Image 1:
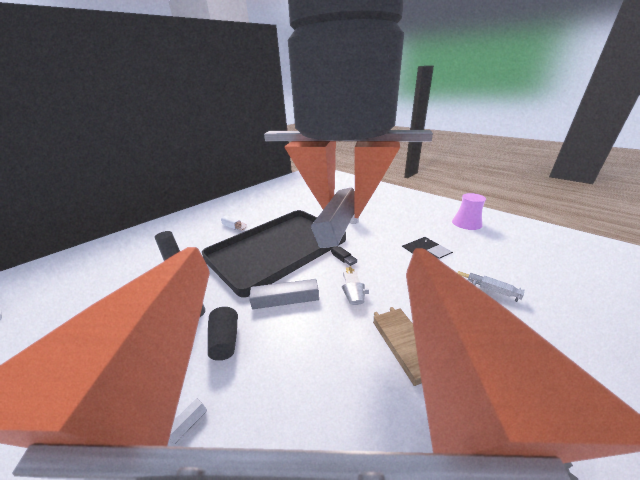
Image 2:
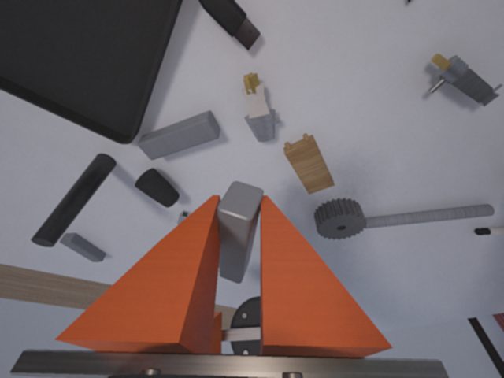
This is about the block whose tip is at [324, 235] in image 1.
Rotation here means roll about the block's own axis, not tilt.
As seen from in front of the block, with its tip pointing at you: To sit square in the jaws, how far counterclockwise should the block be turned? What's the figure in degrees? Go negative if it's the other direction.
-18

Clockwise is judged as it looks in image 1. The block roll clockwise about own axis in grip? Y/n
no

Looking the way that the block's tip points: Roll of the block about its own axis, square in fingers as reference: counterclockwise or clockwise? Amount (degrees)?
clockwise, 18°
